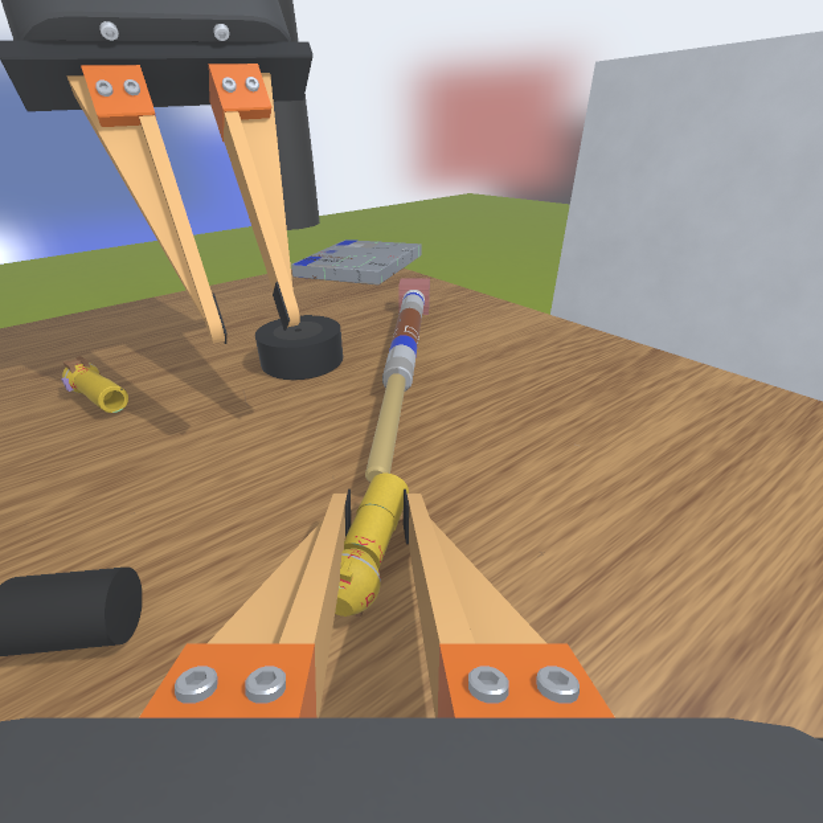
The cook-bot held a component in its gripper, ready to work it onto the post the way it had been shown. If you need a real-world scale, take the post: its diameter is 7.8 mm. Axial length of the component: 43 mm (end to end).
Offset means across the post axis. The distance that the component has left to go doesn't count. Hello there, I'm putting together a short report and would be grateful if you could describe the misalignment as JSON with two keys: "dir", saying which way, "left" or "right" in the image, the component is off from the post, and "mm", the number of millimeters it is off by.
{"dir": "right", "mm": 4.7}
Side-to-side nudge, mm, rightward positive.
-4.7 mm
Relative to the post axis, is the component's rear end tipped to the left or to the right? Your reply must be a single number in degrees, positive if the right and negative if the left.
-10
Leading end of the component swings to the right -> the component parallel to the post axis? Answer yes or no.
no
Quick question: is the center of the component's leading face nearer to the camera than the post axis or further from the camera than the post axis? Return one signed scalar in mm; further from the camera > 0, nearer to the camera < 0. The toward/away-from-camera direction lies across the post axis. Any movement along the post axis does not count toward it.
-0.8
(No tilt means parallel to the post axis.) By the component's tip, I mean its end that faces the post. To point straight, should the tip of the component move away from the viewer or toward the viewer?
away
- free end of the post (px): (376, 477)
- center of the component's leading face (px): (390, 487)
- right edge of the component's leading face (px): (408, 493)
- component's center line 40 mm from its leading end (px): (342, 596)
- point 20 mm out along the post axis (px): (367, 523)
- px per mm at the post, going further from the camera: 2.4
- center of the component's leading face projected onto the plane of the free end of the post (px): (391, 478)
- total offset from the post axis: 4.7 mm
